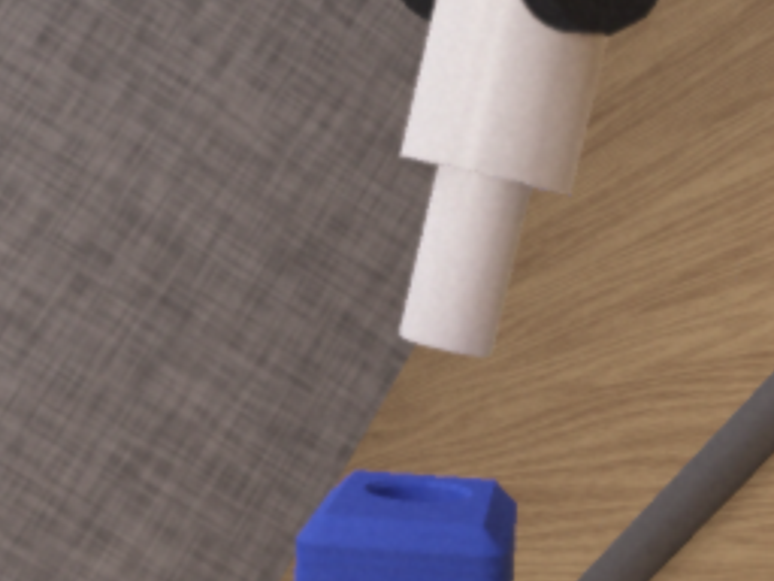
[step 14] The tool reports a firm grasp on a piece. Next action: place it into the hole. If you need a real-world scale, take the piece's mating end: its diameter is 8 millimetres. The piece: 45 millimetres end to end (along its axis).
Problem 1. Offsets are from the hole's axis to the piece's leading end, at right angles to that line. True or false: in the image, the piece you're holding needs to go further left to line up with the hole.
True
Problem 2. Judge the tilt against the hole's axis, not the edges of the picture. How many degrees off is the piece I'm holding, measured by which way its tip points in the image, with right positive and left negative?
-10°
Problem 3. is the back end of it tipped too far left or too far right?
right
